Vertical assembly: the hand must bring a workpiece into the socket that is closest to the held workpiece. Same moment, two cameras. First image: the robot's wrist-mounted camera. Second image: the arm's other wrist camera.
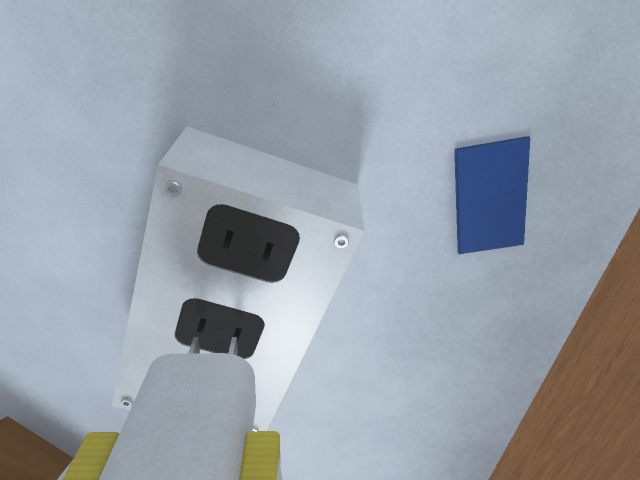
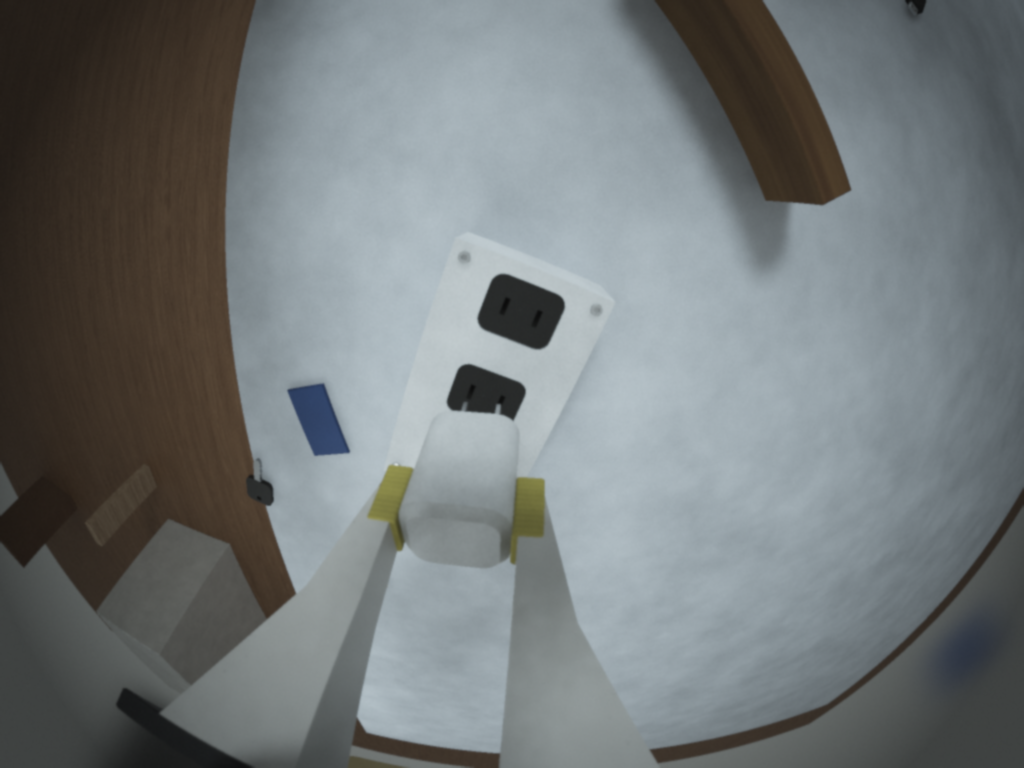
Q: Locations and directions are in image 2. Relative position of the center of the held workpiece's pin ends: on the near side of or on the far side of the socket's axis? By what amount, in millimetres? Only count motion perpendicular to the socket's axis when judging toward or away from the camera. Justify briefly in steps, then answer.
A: Image 2: leading end at (482, 409), socket at (485, 397)
Image 1: leading end at (216, 343), socket at (219, 330)
Let g be the gap along the axis, d the offset away from image 2's camera, and s the offset to the right in image 2
s ≈ -0.4 mm
In image 2 it looks 4.7 mm out along the axis: 0.46 g + 0.89 d = 4.7
In image 1 it looks 4.6 mm out along the axis: 0.71 g - 0.7 d + 0.09 s = 4.6
Solving: g = 7.8 mm, d = 1.3 mm
Final answer: Far side, 1.3 mm

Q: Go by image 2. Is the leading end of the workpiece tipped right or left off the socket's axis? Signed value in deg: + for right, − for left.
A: 0

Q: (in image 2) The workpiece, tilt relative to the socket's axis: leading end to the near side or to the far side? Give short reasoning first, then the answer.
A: If it were straight, the workpiece would be seen about 29° from end-on
It's seen about 36° from end-on
Its tail end leans 36 - 29 = 7° to the far side, so its leading end points to the near side
Final answer: Near side

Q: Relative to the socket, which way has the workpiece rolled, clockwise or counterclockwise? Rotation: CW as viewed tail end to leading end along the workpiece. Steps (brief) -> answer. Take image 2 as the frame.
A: Across its leading end, its midline runs from (464, 407) to (500, 410)
Matched to the socket, that would run from (465, 403) to (499, 415)
So it's rolled about 19° counterclockwise
Final answer: Counterclockwise
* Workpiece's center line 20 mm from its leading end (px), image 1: (204, 386)
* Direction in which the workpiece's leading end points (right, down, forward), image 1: [-0.03, -0.44, 0.90]
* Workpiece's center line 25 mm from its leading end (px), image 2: (473, 451)
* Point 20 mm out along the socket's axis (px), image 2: (480, 422)
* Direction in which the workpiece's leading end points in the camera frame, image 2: [0.06, -0.52, 0.85]
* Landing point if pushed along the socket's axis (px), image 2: (484, 400)
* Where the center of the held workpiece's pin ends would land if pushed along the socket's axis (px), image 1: (220, 327)

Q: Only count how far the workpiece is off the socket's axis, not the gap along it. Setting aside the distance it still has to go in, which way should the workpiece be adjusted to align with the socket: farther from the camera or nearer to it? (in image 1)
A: Farther
